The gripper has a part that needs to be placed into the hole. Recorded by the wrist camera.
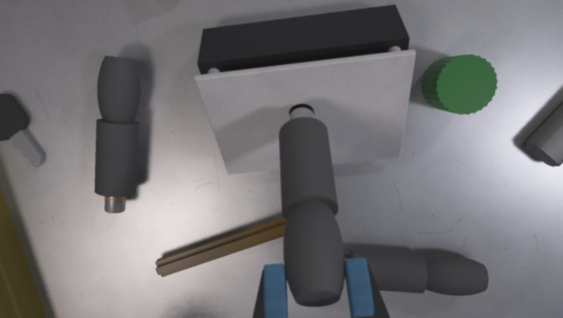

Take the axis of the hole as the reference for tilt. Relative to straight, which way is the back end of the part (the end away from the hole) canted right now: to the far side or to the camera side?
Far side
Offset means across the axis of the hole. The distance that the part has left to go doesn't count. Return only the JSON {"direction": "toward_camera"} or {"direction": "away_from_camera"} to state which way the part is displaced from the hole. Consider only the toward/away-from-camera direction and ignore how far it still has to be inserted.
{"direction": "toward_camera"}
